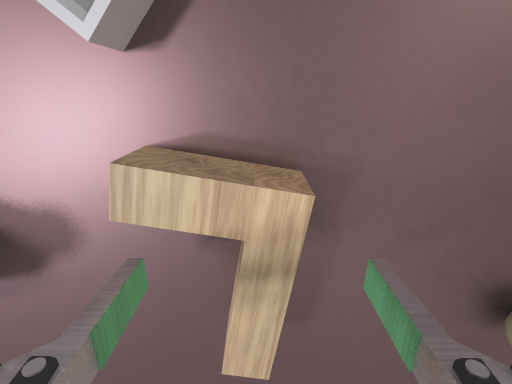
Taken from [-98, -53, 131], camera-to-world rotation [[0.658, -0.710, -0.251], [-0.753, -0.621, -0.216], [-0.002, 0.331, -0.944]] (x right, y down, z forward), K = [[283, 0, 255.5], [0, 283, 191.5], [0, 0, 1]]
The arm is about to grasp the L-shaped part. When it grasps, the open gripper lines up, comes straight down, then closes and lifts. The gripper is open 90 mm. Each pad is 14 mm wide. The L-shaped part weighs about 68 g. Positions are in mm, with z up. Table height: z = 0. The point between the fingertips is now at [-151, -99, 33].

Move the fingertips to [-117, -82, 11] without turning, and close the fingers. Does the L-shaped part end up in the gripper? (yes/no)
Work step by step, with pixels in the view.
Open fingertips: [174, 172] and [379, 172]
Their height above the table: 11 mm
Way in: a finger hits the L-shaped part at [159, 206].
Answer: no

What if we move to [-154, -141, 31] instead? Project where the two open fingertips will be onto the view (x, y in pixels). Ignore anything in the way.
[221, 327] and [420, 328]

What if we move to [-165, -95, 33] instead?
[118, 290] and [332, 291]
